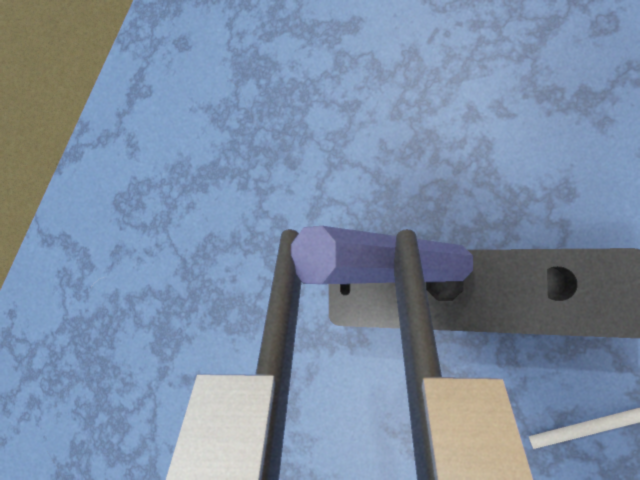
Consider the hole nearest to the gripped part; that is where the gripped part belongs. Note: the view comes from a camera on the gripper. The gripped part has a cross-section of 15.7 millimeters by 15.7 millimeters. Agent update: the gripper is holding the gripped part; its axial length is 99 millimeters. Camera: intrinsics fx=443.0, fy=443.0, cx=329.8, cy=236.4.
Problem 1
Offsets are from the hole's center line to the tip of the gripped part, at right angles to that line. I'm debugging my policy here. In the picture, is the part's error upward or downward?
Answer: Upward

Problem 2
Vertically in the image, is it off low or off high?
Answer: High

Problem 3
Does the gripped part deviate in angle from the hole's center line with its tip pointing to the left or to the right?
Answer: Right

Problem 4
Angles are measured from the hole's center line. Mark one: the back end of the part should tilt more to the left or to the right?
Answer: right
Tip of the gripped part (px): [455, 263]
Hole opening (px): [444, 282]
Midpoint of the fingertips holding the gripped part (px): [348, 251]
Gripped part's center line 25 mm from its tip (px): [431, 261]
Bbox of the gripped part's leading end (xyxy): [439, 245, 473, 280]
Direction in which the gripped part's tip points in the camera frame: [0.62, 0.07, 0.79]
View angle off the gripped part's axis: 22°
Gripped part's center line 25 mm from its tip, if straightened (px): [454, 261]
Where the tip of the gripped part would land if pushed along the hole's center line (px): [456, 263]
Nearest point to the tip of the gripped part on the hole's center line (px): [443, 282]
